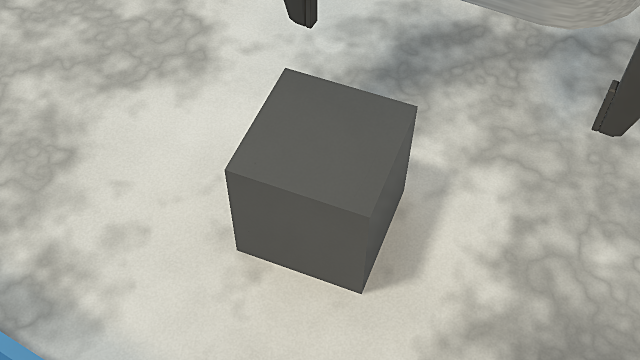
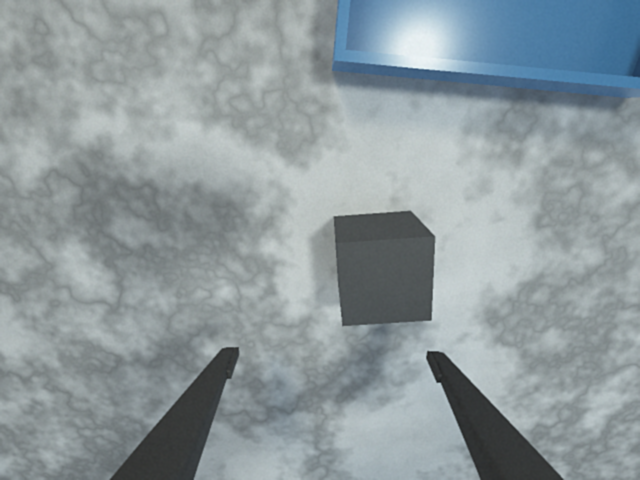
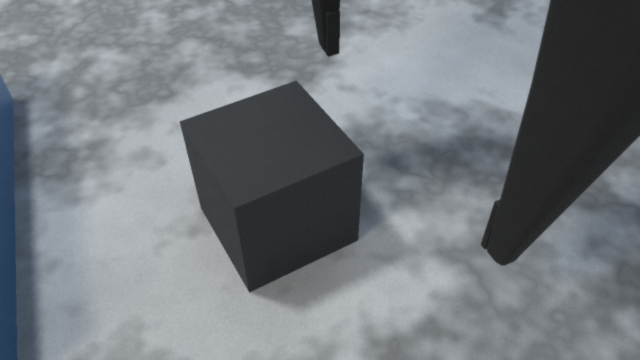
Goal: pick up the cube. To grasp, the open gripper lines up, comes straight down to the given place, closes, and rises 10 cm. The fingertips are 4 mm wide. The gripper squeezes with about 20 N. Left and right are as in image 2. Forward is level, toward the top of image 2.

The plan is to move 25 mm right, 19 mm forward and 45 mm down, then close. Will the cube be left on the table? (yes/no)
no

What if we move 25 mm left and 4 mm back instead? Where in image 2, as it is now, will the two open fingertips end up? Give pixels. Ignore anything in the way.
(187, 358) and (372, 361)

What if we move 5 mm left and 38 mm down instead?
(246, 306) and (398, 309)
